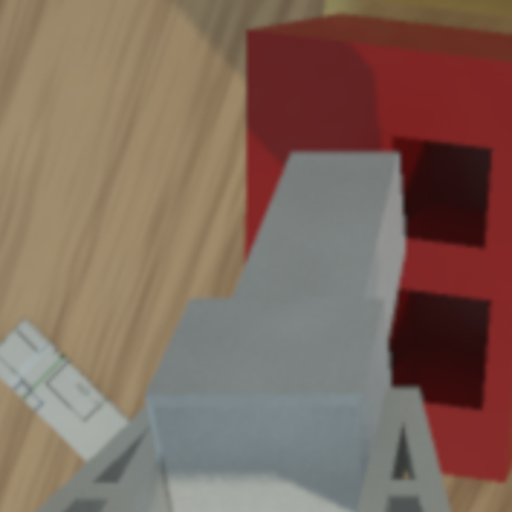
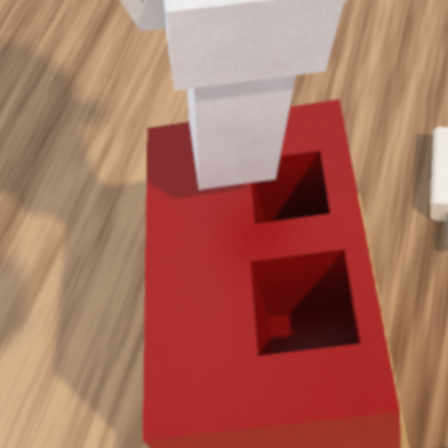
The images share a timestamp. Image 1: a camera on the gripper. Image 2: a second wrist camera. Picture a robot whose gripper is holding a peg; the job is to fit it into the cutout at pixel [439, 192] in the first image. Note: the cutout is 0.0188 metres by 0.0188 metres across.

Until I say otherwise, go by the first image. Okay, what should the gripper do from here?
Swing the peg's back end 8.4° left and 13.3° up in the image, pivoting on its tip. Turn it 4.4° clockwise, as seen from its back end. Move the peg 11.2 mm right and 1.7 mm down in the image. Then push it straight in.

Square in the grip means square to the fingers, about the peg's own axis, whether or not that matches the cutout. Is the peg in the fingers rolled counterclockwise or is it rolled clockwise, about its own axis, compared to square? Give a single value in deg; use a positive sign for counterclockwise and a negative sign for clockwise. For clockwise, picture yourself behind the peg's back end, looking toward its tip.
0.0

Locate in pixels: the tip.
(349, 202)

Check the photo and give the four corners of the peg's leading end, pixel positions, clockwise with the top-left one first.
(291, 152), (398, 153), (405, 249), (302, 249)

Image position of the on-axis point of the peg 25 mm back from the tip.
(330, 267)

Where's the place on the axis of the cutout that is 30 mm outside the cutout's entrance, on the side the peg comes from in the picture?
(397, 225)

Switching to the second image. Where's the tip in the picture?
(231, 148)

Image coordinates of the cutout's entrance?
(288, 186)

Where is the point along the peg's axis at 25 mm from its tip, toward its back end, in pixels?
(233, 102)

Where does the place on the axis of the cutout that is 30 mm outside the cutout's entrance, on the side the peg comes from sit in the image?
(273, 116)

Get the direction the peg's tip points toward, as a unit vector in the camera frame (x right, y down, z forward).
[-0.01, 0.49, 0.87]

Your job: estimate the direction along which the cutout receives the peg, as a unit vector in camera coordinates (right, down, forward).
[0.17, 0.64, 0.75]

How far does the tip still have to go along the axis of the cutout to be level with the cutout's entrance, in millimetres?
19.3 mm

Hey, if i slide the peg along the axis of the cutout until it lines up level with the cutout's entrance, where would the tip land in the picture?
(244, 190)

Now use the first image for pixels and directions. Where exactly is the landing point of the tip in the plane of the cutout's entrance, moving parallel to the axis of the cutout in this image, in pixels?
(379, 182)

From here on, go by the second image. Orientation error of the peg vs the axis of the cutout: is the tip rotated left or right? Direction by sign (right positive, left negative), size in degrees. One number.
-8.2

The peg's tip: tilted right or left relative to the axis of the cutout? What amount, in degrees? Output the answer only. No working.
8.2° left

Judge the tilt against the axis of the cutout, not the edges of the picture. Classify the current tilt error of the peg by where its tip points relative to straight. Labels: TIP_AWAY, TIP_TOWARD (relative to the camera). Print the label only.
TIP_AWAY

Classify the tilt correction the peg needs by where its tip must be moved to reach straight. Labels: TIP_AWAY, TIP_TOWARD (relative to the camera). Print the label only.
TIP_TOWARD
